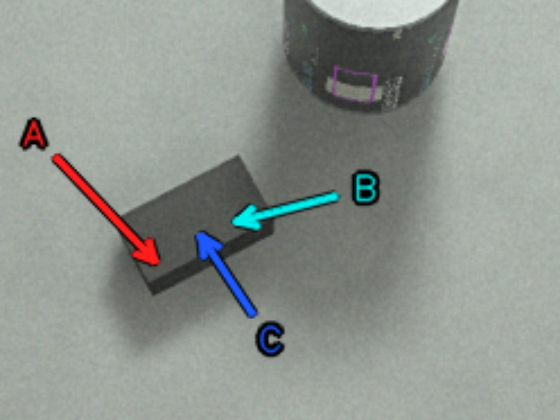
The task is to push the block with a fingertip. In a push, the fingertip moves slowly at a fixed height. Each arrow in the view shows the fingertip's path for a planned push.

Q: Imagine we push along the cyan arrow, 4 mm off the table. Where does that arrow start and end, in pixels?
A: From [335, 196] to [237, 221]

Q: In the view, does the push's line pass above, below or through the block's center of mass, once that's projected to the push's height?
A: Through it

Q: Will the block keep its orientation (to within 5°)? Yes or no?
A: Yes
